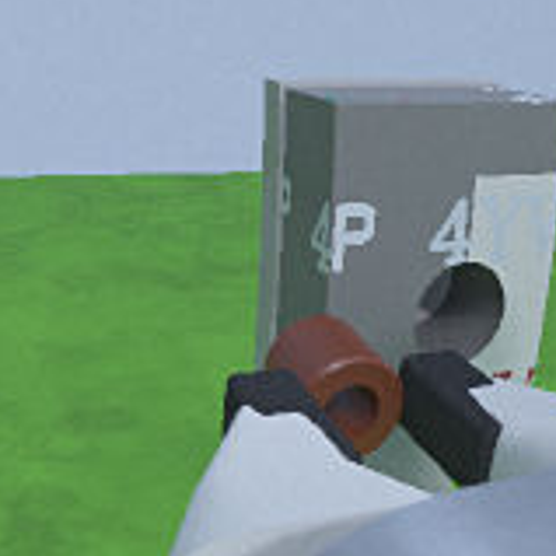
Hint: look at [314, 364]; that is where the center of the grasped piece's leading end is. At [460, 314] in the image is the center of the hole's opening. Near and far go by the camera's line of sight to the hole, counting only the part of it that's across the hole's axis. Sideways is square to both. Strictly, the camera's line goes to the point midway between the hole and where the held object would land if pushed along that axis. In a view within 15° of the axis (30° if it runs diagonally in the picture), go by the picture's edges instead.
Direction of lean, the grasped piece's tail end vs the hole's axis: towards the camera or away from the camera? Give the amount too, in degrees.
2 degrees towards

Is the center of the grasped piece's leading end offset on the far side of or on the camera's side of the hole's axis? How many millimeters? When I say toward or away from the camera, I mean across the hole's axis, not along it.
23 mm to the camera's side

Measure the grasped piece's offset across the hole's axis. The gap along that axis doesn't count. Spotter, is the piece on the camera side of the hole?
Yes

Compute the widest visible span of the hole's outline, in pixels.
110

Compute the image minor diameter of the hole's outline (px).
83

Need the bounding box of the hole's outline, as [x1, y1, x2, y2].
[414, 261, 504, 365]

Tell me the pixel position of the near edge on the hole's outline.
[429, 284]

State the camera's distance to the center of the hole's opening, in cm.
16.2 cm

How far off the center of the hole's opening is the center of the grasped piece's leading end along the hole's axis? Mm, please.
7 mm

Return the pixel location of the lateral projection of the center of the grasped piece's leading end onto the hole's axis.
[478, 327]

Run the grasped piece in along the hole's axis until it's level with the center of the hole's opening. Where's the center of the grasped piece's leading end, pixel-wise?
[300, 349]

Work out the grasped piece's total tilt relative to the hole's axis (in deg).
2
